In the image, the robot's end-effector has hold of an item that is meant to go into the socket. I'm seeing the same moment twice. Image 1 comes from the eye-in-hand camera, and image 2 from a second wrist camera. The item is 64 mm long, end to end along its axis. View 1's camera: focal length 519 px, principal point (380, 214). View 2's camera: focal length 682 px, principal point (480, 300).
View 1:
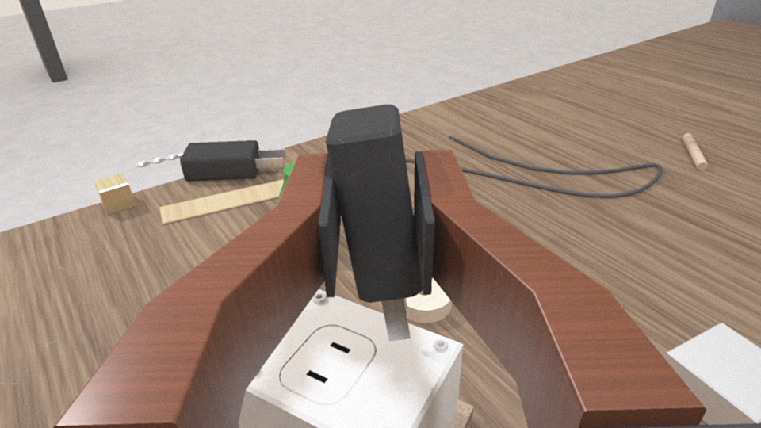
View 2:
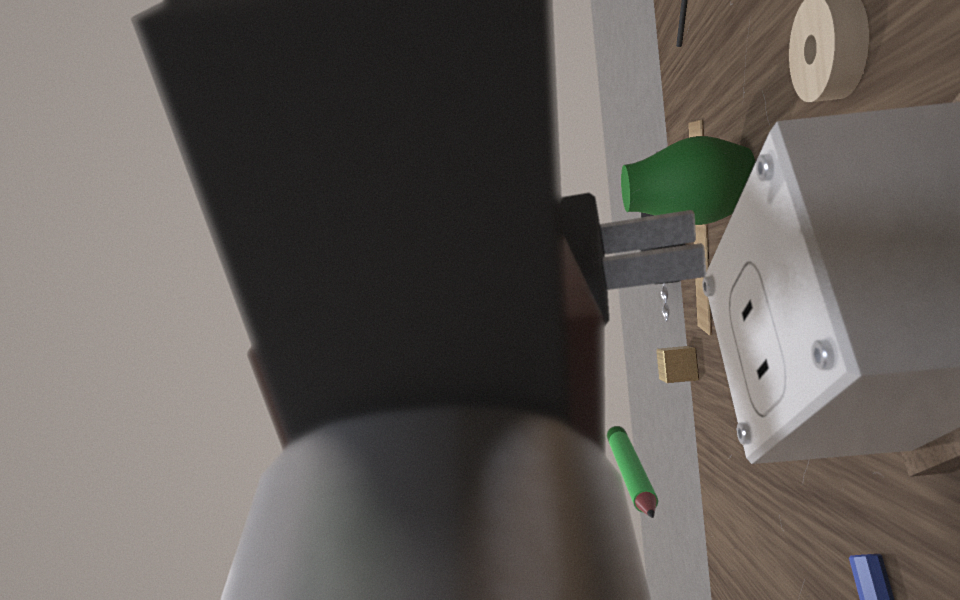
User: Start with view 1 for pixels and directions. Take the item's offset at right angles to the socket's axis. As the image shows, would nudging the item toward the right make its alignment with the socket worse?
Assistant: Yes

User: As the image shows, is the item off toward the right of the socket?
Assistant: Yes

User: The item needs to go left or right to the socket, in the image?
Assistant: Left

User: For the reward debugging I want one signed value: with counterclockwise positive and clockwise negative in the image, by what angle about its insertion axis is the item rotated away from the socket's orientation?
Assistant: 30°

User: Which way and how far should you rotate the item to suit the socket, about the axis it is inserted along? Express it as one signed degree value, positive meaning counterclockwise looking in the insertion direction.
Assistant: -30°

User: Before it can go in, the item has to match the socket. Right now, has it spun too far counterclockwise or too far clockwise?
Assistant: counterclockwise

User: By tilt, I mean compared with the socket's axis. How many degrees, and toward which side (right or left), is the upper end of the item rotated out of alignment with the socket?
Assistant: 7° to the left

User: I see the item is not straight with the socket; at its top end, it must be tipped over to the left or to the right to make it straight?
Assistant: It must be tipped to the right.

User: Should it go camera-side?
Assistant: Yes.

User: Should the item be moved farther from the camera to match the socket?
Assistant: No

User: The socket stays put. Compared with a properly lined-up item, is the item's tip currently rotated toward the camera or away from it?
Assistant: The tip is rotated 8° toward the camera.

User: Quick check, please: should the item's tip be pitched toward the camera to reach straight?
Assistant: No

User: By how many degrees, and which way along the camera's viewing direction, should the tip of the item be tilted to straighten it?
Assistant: 8° away from the camera
